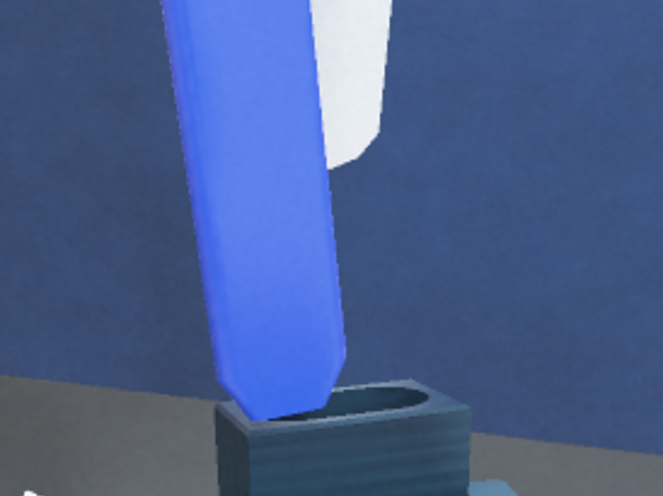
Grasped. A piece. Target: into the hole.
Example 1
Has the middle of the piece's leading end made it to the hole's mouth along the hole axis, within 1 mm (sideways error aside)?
yes

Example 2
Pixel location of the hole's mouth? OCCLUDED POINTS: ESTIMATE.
(336, 403)

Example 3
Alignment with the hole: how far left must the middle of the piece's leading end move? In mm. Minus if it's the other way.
-5

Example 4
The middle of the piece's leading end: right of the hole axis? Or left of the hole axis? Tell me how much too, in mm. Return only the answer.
left, 5 mm

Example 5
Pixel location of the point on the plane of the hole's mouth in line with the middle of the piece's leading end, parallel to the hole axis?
(287, 420)

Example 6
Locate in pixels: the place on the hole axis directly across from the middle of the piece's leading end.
(336, 395)

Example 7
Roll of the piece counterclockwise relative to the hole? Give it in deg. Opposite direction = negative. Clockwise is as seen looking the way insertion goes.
0

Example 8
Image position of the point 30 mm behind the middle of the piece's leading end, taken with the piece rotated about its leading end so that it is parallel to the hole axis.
(275, 38)

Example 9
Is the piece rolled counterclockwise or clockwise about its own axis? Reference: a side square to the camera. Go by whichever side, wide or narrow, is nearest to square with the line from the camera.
counterclockwise

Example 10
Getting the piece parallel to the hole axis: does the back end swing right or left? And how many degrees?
right, 5°

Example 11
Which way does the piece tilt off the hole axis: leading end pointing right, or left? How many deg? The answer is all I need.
right, 5°

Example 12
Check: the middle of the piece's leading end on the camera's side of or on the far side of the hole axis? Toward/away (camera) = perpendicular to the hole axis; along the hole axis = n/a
camera's side

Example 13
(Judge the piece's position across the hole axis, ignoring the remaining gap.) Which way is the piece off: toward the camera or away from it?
Toward the camera, 6 mm.
